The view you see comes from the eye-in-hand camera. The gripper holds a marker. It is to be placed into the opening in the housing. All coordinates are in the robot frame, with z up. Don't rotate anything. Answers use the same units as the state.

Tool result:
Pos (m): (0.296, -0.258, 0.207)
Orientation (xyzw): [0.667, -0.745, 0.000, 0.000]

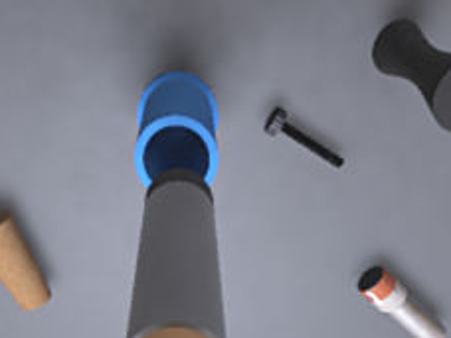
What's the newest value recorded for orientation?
[0.667, -0.745, 0.000, 0.000]
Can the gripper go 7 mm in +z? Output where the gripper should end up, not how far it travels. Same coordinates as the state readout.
(0.296, -0.258, 0.214)
